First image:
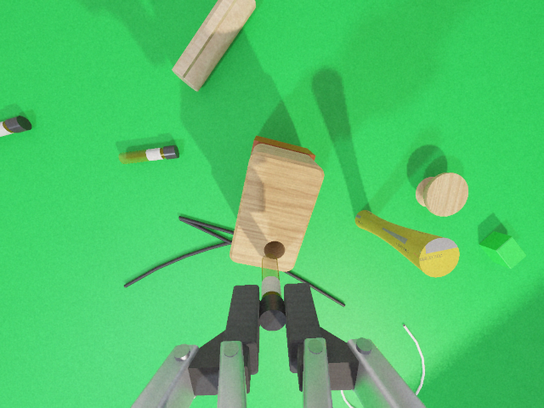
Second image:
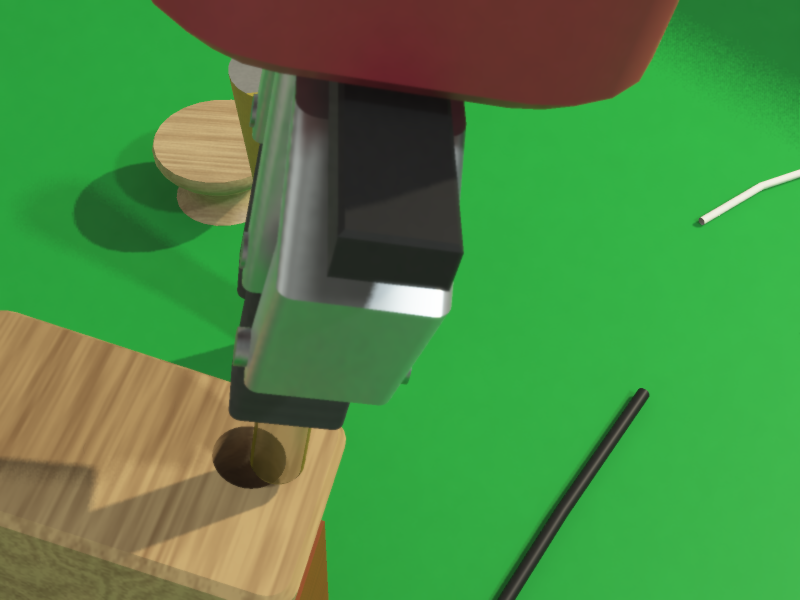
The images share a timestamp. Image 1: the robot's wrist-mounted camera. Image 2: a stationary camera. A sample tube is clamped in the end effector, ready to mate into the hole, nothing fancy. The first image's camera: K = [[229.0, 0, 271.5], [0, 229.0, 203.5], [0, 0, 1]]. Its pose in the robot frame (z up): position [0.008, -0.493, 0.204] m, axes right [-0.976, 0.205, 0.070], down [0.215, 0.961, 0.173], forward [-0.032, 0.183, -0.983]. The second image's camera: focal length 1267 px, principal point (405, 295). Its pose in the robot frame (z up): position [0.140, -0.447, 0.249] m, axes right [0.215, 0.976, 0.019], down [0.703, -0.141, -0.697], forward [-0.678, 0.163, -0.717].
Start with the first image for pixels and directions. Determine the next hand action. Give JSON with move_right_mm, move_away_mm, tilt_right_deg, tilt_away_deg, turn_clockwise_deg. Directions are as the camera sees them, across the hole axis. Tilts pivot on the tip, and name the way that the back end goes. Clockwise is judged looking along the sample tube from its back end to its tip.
{"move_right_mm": 3.1, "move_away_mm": -4.3, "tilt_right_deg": -1, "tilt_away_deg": 3, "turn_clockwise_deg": 0}

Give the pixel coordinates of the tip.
(269, 259)

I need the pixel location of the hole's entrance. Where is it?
(274, 250)

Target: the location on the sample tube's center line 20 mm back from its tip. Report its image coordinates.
(270, 281)

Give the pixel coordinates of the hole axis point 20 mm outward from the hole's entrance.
(275, 271)

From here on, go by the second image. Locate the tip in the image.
(277, 463)

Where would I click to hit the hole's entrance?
(249, 456)

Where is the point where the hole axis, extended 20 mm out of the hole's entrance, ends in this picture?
(265, 386)

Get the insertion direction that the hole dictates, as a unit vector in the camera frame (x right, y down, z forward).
[-0.22, 0.65, 0.73]

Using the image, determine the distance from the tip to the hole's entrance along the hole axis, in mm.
3.3

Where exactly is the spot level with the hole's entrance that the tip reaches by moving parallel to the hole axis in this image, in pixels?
(274, 474)

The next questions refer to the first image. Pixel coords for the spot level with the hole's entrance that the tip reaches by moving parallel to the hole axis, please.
(269, 256)

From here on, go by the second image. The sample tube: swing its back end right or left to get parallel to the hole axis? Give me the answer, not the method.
right

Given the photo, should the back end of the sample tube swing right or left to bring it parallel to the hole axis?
right
